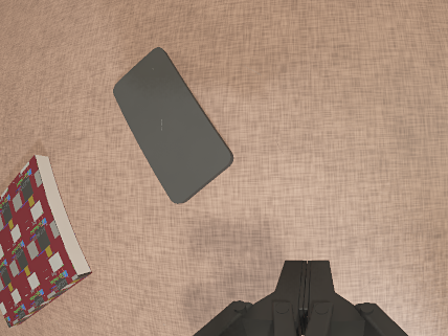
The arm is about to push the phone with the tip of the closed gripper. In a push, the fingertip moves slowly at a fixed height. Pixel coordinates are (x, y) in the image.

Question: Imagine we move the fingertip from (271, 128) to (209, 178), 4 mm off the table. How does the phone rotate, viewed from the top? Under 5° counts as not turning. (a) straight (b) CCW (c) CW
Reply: c
